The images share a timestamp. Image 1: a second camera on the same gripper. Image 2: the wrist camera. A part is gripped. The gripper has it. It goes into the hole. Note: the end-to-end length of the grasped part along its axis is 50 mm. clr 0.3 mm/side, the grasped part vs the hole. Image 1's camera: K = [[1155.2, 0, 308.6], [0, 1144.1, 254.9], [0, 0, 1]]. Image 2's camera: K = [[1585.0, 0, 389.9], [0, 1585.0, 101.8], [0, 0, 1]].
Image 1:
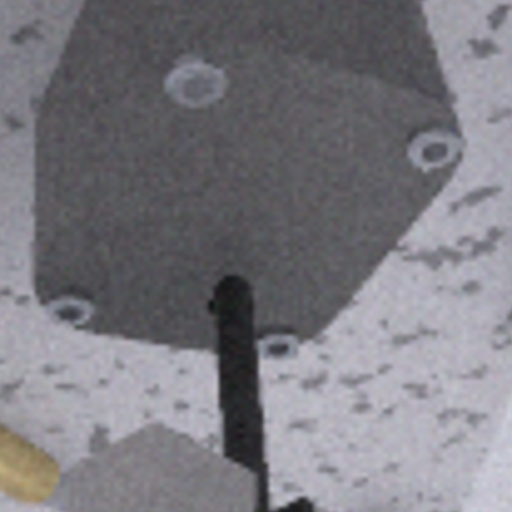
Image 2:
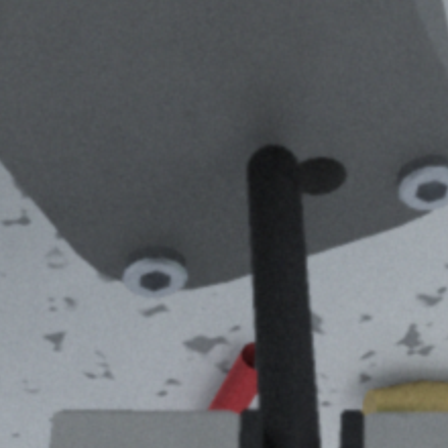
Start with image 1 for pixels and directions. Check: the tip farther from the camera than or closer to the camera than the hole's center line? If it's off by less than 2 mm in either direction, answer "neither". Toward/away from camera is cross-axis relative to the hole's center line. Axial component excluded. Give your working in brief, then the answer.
Image 1: tip at [231, 279], hole at [227, 305]
Image 2: tip at [271, 151], hole at [318, 176]
Let g be the gap along the axis, d the offset away from image 1's camera, and s the offset to the right in image 1
s ≈ 0.9 mm
In image 1 it looks -3.0 mm out along the axis: 0.81 g + 0.59 d = -3.0
In image 2 it looks -3.7 mm across the axis (right is positive): 0.7 d + 0.71 s = -3.7
Solving: g = 0.8 mm, d = -6.2 mm
Answer: closer
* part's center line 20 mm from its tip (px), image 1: [242, 426]
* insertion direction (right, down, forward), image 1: [-0.14, -0.77, 0.62]
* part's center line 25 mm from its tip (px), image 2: [287, 400]
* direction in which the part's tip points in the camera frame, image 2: [-0.10, -0.73, 0.67]
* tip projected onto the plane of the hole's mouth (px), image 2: [271, 143]
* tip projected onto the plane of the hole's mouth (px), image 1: [230, 273]
